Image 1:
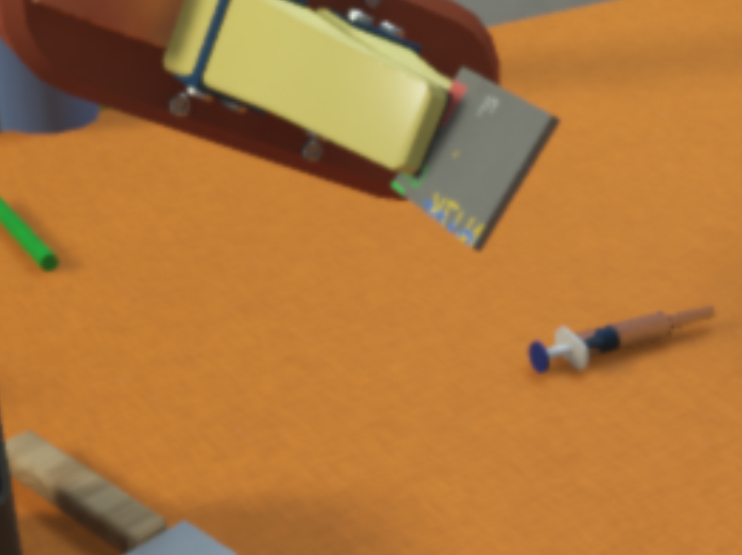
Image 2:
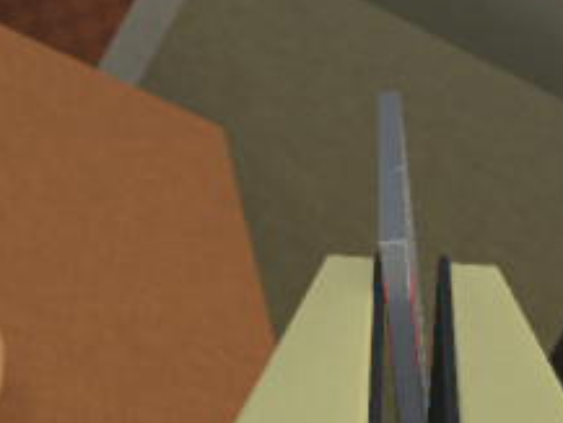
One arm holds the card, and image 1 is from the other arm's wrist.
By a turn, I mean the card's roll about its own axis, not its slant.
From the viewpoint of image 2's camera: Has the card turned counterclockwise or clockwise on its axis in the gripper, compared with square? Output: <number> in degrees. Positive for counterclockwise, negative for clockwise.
9.0
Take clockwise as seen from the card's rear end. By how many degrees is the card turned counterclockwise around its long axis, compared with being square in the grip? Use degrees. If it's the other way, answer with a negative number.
9.0
